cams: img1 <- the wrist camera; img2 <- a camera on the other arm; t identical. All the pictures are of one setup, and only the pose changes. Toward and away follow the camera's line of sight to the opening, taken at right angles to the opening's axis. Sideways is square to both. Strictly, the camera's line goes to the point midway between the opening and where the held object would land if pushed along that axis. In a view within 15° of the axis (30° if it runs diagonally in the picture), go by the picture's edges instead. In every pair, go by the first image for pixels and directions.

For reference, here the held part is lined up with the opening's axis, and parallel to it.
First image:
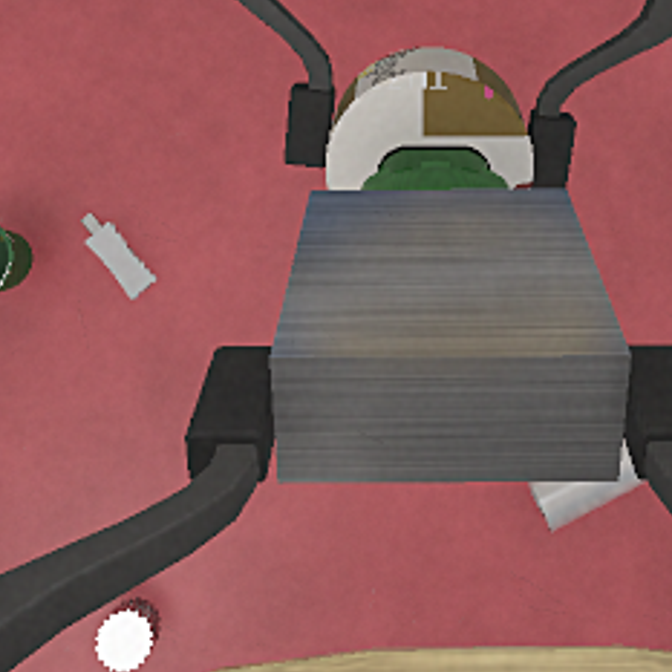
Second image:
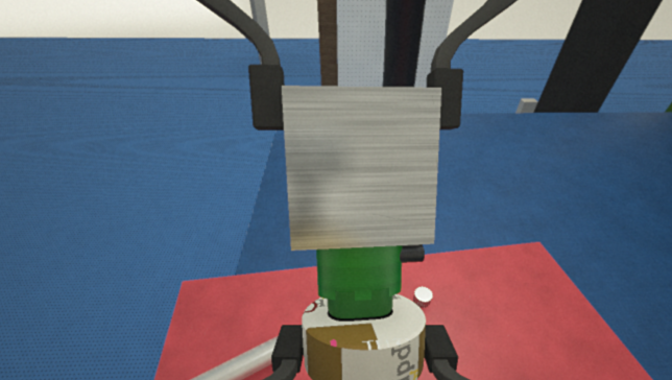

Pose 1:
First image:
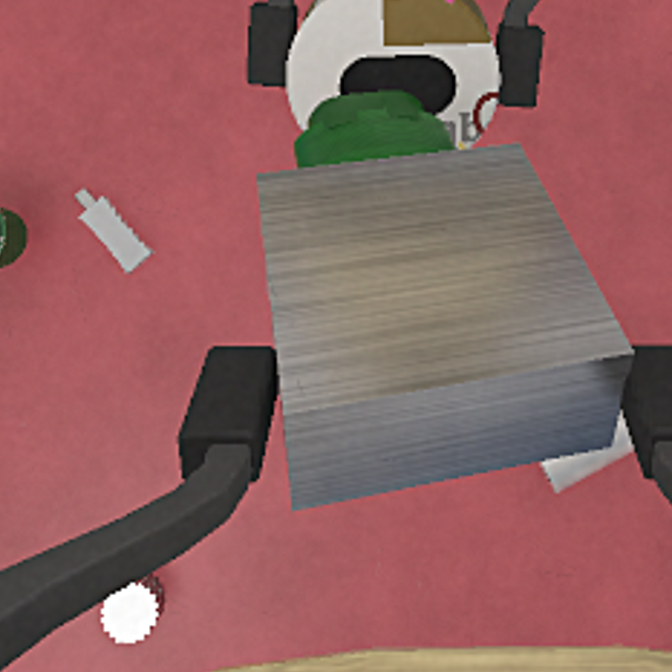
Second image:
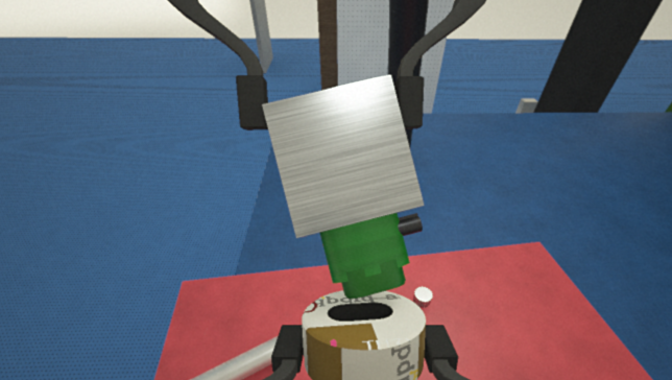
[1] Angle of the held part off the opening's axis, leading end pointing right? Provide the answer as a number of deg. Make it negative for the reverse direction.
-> -13.6

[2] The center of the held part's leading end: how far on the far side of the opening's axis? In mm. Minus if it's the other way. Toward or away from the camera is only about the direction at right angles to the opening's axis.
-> 4.7

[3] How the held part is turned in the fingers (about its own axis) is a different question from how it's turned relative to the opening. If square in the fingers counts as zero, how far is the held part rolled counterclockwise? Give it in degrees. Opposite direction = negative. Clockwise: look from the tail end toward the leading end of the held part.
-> -1.5

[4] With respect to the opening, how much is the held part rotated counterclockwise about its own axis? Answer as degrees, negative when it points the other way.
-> -1.9

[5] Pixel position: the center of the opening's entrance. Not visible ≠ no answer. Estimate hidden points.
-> (397, 87)

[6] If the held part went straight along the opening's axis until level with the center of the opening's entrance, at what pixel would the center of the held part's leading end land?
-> (366, 108)

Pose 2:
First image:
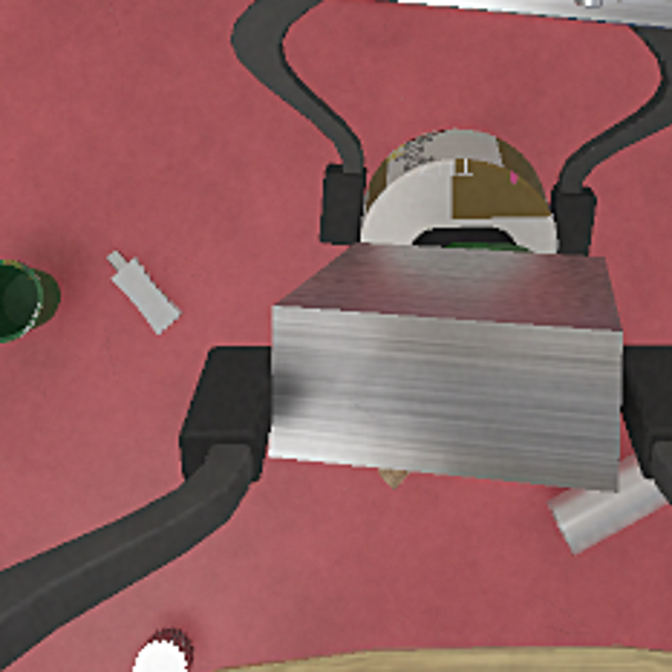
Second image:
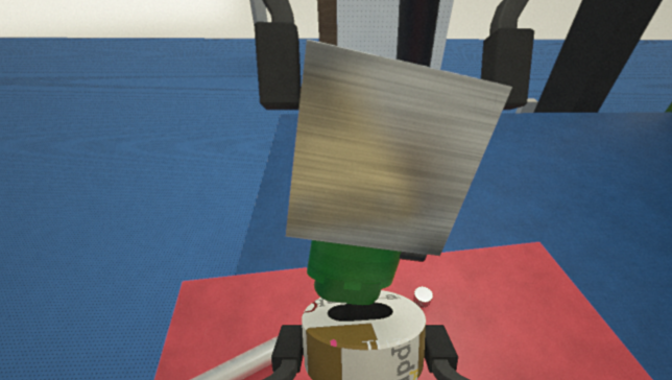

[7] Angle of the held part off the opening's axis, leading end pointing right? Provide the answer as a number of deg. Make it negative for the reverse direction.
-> 7.4

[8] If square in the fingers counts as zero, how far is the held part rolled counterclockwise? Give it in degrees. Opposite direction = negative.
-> -1.7

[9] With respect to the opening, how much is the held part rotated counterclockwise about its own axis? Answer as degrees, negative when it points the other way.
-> -1.3

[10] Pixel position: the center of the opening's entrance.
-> (463, 254)

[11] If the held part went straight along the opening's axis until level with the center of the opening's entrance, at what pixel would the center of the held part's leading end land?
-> (485, 252)

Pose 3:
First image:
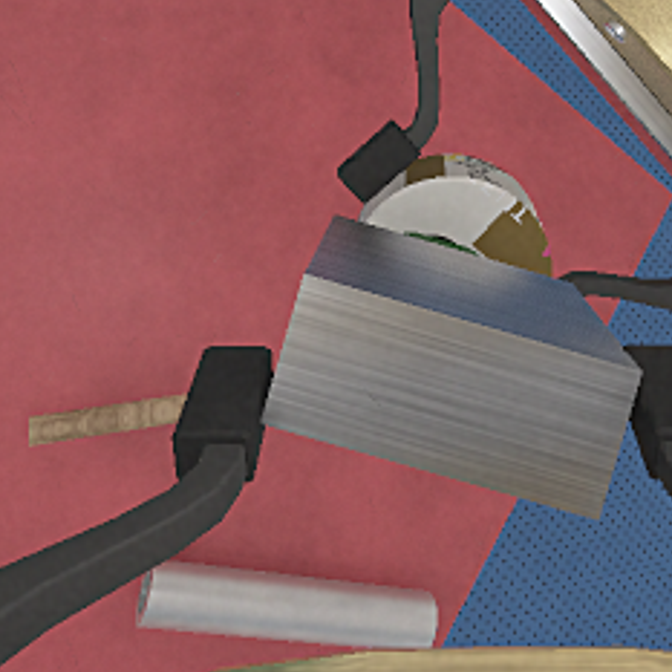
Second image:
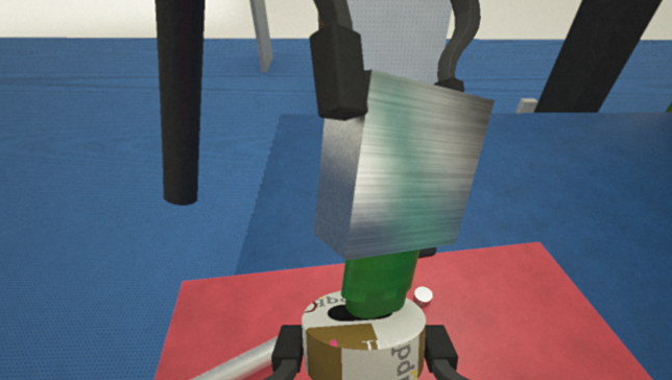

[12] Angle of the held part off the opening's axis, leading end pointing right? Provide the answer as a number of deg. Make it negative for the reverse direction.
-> -1.2

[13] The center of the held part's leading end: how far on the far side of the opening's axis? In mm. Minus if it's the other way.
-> -3.6

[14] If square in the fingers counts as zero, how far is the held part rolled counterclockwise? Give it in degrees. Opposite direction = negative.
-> -16.5

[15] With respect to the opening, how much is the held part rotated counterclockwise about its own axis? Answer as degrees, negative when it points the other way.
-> 25.3

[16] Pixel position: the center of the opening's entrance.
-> (452, 280)

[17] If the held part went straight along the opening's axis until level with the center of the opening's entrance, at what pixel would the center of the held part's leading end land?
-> (433, 264)

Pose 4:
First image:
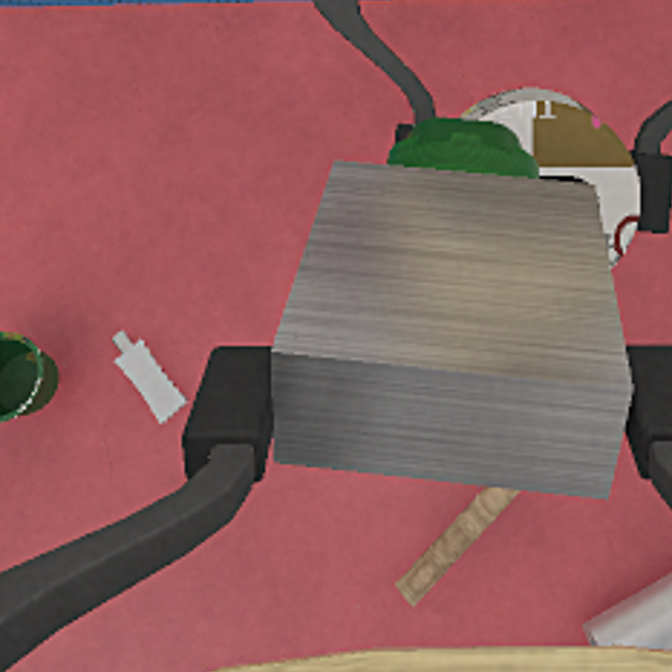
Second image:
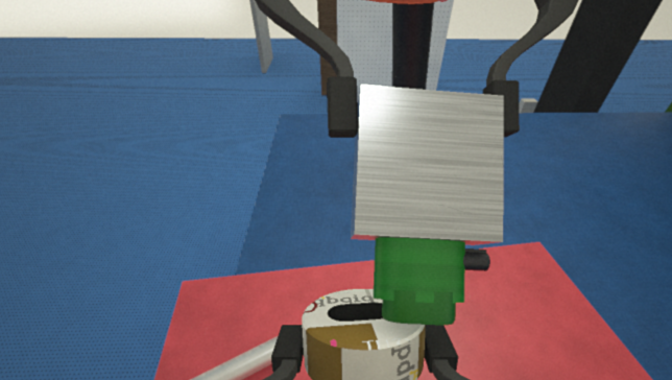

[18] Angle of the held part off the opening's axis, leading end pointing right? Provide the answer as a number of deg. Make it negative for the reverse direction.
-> 12.1

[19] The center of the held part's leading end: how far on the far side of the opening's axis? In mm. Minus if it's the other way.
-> -17.7

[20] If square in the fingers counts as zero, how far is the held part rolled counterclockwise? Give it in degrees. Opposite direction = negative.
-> -3.1

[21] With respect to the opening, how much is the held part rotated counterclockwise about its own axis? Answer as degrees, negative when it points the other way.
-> -4.0

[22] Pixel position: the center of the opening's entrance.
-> (542, 207)

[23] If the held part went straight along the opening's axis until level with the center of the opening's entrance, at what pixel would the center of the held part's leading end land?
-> (463, 143)

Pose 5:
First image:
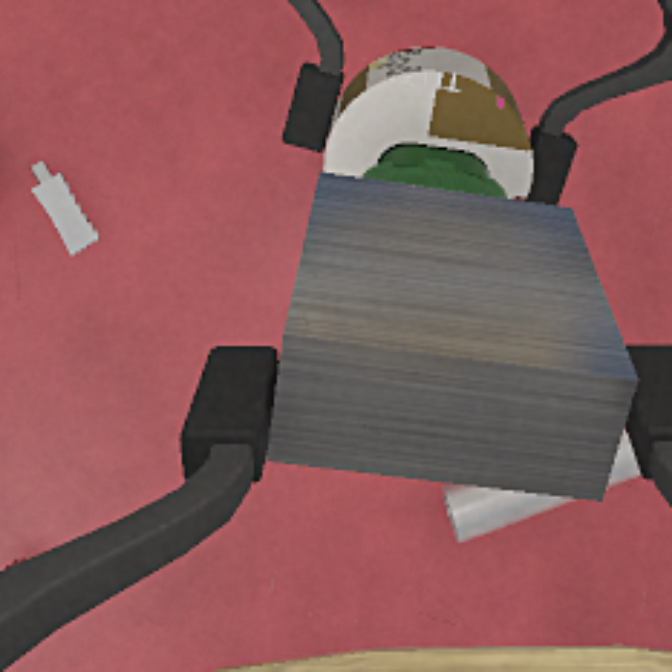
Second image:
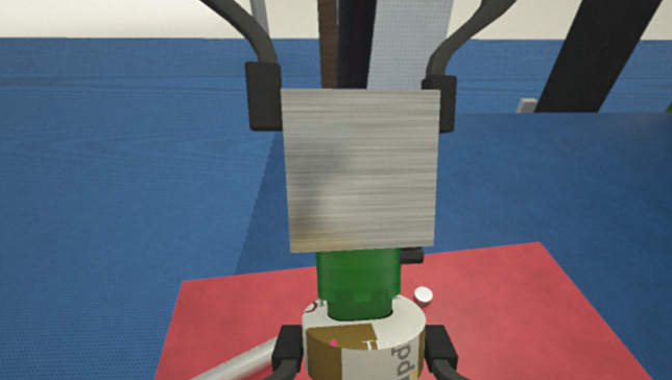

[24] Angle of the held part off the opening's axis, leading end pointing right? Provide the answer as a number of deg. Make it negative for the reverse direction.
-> -0.1

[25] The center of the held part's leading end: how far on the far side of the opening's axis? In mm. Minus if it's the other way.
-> 0.0

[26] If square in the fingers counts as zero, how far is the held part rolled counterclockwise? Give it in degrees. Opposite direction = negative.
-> -9.3

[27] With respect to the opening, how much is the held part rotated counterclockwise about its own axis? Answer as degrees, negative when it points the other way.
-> 0.0

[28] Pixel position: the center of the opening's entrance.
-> (432, 176)

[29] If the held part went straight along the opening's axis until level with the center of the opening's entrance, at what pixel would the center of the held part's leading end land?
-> (433, 176)
